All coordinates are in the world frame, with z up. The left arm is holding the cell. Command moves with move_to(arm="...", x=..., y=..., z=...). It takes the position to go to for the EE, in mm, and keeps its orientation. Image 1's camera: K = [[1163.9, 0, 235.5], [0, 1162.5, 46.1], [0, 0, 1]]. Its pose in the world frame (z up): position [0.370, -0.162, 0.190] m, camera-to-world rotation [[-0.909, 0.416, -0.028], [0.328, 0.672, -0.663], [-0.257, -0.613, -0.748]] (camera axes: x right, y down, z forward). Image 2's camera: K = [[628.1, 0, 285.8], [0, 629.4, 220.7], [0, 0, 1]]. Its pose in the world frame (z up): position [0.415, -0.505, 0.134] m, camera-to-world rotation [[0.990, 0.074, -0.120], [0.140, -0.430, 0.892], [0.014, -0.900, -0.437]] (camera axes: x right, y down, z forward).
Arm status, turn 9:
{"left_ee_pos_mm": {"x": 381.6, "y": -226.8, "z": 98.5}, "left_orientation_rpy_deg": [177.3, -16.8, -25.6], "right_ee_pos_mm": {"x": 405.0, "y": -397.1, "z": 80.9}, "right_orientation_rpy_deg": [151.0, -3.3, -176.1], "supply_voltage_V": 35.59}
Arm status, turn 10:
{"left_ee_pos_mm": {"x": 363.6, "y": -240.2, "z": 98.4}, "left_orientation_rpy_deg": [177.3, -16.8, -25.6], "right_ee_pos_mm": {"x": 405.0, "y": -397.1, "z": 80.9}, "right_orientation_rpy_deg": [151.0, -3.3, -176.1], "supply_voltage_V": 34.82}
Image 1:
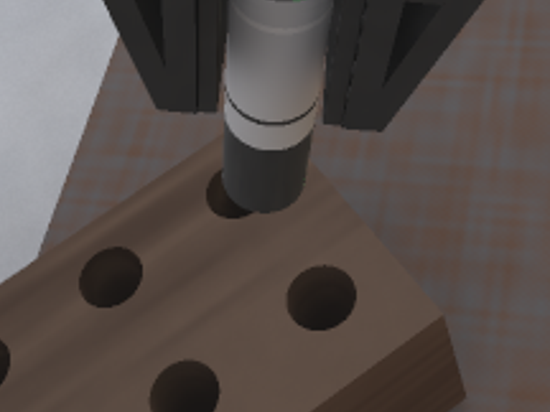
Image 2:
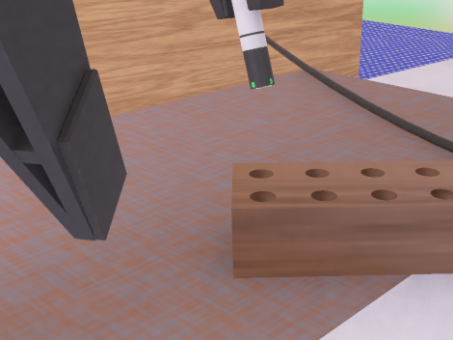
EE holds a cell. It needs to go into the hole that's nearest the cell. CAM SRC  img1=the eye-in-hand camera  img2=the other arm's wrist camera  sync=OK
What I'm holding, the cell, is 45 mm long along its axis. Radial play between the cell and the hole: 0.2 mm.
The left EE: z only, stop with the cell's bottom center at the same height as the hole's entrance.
move_to(arm="left", x=363.6, y=-240.2, z=60.4)
